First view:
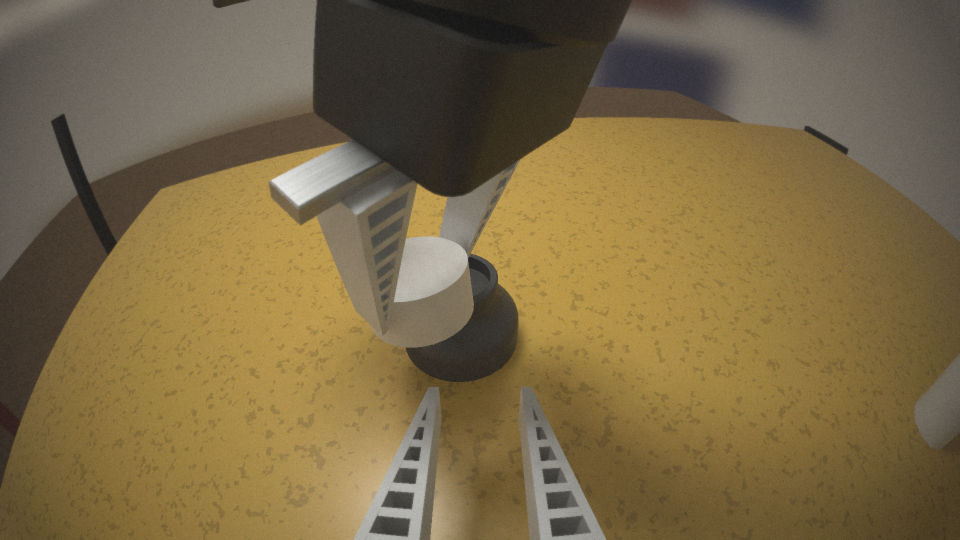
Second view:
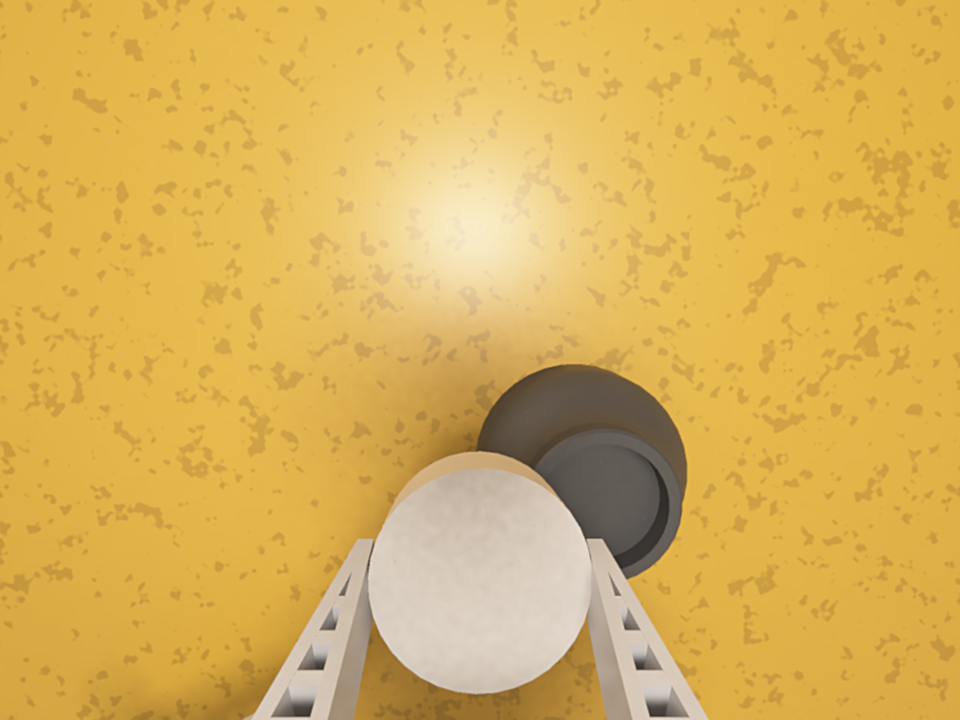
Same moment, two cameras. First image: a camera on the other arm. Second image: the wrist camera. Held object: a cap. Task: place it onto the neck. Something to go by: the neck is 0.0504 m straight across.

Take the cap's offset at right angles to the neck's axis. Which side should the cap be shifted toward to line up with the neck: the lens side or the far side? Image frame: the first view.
the far side
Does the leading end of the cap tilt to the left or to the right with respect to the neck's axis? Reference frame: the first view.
Right
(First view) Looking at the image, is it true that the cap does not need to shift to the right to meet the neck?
No
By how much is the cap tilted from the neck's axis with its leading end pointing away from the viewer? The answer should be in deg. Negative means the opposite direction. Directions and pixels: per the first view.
-5
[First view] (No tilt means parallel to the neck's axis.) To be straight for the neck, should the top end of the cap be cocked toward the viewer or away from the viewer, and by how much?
Toward the viewer, 5°
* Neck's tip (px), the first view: (456, 276)
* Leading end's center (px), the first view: (420, 309)
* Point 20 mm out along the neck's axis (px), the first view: (454, 249)
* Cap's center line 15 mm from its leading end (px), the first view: (415, 286)
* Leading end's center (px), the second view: (477, 545)
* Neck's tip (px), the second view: (603, 508)
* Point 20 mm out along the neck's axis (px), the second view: (621, 535)
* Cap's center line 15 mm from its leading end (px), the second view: (479, 562)
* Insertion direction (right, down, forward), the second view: [-0.02, -0.10, 0.99]
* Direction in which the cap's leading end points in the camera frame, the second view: [-0.04, 0.01, 1.00]
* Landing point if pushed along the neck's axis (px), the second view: (476, 533)
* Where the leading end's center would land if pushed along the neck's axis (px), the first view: (422, 320)
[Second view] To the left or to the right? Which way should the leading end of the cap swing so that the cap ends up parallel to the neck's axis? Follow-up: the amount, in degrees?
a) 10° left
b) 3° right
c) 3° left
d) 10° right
b
